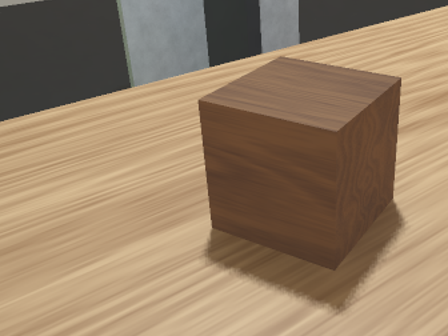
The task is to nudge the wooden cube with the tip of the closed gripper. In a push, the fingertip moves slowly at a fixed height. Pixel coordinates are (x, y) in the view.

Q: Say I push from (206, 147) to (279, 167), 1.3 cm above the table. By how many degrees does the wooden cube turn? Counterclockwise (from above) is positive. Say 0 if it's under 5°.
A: -12
